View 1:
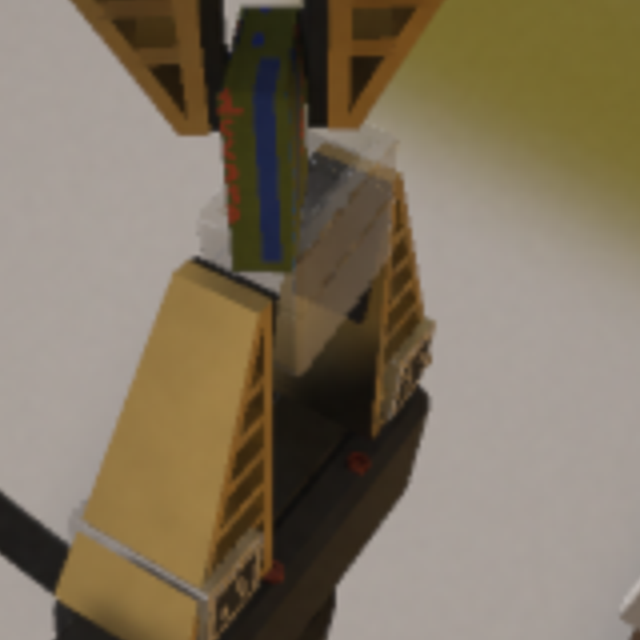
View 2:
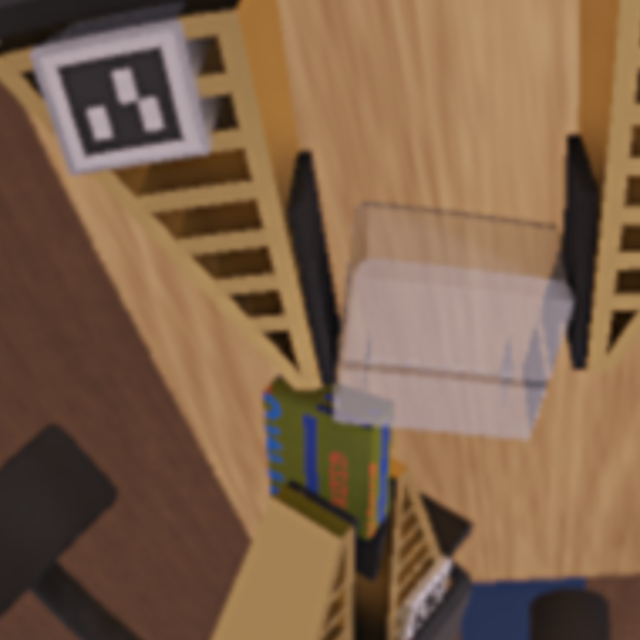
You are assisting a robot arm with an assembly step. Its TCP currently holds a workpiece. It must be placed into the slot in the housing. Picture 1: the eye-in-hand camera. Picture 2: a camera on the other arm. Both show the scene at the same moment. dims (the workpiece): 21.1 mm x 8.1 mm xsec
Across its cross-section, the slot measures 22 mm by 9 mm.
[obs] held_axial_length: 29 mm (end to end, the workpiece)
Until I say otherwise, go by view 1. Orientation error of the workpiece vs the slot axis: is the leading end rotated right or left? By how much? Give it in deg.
Right, 1°
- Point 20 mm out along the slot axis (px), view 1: (298, 73)

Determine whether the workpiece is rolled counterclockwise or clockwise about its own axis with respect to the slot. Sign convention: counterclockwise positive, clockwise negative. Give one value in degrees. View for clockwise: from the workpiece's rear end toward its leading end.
26
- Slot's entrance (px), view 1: (300, 174)
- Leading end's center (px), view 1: (272, 222)

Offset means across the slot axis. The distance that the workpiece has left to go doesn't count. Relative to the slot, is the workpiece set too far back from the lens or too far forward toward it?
Too far forward toward the lens, 17 mm.
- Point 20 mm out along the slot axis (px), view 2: (413, 473)
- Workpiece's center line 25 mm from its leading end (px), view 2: (328, 495)
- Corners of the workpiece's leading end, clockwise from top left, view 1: (255, 176), (303, 178), (290, 273), (238, 271)
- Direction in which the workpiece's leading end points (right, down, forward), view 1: [0.06, 0.64, 0.77]
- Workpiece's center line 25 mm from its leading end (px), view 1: (263, 70)
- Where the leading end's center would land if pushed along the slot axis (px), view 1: (273, 258)

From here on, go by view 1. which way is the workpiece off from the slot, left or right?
left

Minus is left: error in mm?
-4 mm

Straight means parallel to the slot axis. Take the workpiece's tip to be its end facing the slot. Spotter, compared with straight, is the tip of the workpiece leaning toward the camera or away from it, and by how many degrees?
Toward the camera, 6°

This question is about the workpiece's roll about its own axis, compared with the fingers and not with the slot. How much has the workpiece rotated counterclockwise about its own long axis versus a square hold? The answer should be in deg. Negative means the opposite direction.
-7
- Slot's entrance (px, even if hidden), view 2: (431, 392)
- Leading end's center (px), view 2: (327, 393)
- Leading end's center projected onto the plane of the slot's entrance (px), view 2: (331, 360)
